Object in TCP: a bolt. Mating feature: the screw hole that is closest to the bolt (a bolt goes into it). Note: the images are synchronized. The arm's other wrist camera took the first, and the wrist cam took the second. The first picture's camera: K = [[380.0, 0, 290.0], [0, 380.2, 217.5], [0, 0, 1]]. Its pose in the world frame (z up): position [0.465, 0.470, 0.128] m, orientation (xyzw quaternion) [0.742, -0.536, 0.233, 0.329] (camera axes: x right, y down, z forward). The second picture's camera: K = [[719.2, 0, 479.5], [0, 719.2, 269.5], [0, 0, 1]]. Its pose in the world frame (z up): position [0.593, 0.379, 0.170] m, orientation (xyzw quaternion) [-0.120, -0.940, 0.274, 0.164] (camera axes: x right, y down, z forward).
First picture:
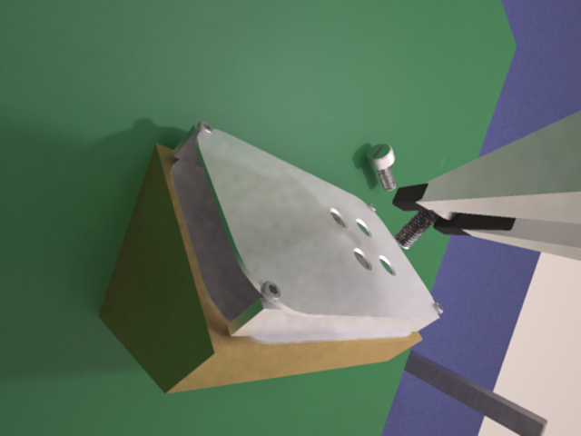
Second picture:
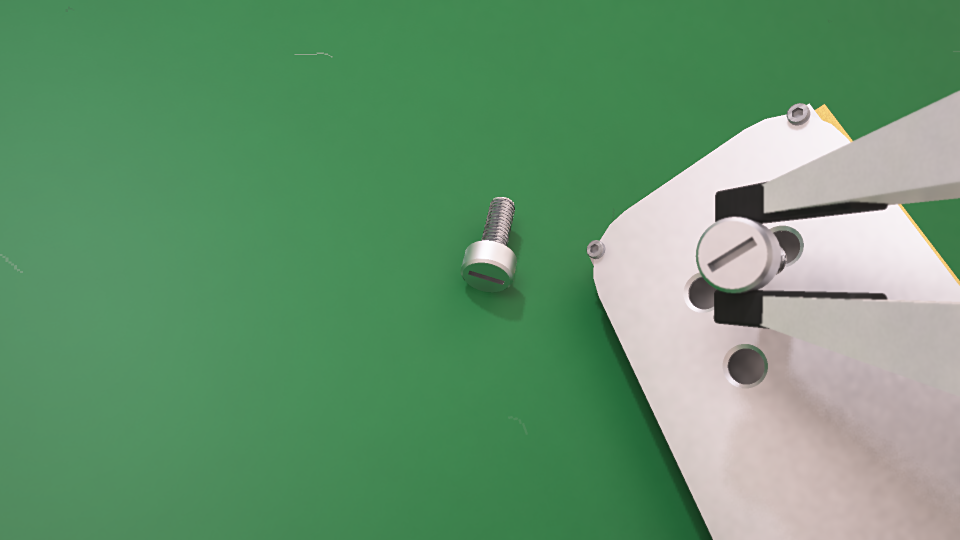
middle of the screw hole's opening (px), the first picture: (387, 265)
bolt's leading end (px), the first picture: (401, 242)
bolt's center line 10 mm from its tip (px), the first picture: (417, 225)
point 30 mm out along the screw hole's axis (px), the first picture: (443, 223)
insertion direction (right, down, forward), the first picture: [-0.67, 0.62, 0.41]
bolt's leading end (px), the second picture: (769, 259)
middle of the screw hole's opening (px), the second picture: (780, 246)
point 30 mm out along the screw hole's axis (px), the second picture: (742, 212)
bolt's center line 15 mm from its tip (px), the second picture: (750, 257)
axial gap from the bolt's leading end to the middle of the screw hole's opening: 13 mm
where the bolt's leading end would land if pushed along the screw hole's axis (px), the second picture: (784, 271)
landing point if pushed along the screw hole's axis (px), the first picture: (378, 259)
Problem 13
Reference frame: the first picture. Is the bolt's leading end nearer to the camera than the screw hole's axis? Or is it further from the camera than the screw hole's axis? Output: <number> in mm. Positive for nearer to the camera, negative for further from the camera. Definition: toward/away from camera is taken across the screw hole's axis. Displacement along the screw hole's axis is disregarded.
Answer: +5
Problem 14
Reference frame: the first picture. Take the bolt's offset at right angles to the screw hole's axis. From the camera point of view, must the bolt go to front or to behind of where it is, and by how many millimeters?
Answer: To behind, 5 mm
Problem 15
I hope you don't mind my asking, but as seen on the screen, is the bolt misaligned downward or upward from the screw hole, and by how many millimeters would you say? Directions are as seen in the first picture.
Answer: Upward, 4 mm
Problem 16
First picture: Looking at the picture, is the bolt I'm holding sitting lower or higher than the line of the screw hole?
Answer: higher
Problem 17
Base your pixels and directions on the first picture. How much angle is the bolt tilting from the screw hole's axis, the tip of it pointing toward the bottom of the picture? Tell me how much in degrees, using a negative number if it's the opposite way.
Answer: +8
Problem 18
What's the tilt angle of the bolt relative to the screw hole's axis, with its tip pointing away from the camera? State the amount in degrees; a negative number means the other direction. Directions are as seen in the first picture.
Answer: +8
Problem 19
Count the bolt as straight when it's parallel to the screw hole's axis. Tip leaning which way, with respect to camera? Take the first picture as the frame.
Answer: Away from the camera.
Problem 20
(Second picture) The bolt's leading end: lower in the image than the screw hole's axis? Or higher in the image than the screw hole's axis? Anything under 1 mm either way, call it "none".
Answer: lower
